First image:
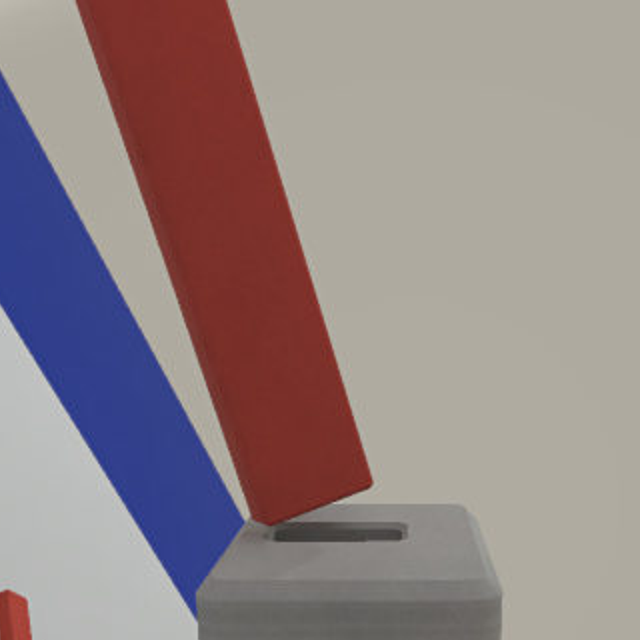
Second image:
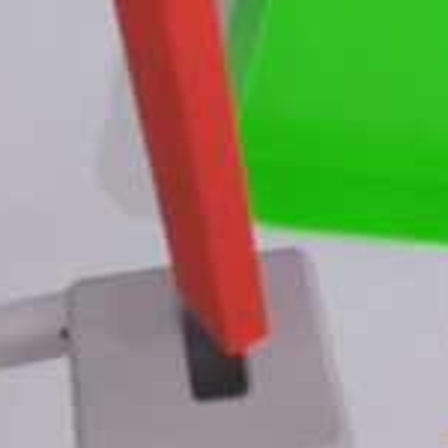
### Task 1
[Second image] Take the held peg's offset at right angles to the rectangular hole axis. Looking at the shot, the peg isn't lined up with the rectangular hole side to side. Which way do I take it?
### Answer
Left
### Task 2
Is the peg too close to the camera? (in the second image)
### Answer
No.
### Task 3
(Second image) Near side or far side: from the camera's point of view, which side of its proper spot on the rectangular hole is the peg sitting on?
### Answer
Far side
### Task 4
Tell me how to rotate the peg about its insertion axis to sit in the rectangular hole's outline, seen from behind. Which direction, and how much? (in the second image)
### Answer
Clockwise, 25 degrees
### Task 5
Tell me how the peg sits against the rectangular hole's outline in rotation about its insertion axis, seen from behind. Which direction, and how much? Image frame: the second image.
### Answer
Counterclockwise, 25 degrees
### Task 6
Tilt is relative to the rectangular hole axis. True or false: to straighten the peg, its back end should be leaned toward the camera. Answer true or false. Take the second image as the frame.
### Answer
true
